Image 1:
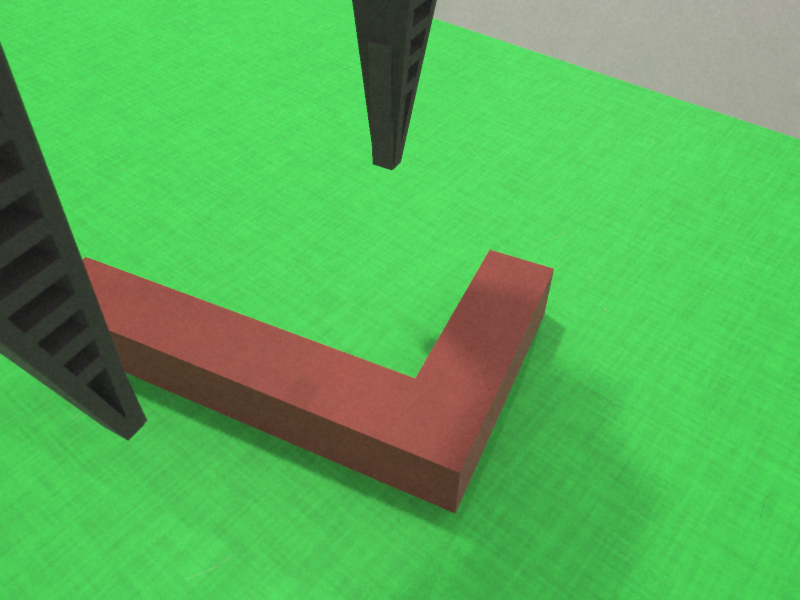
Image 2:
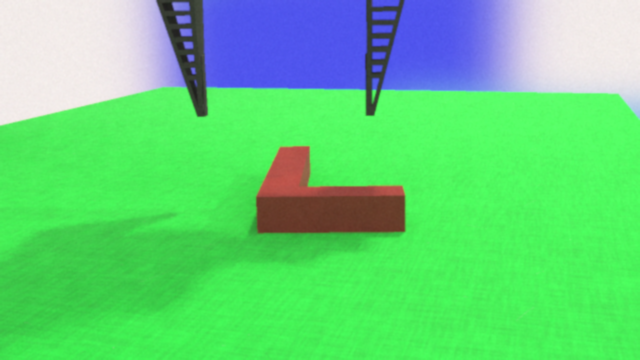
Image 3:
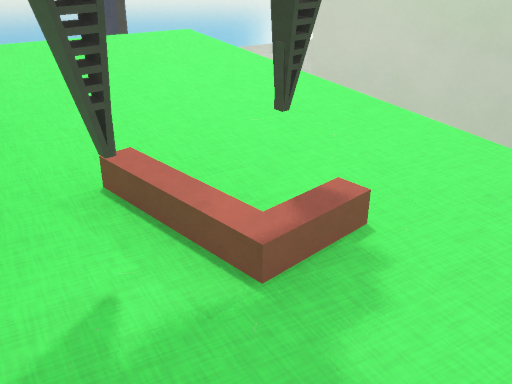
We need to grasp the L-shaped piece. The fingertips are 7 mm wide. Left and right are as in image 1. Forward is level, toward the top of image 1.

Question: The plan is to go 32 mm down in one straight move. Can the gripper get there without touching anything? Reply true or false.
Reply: true
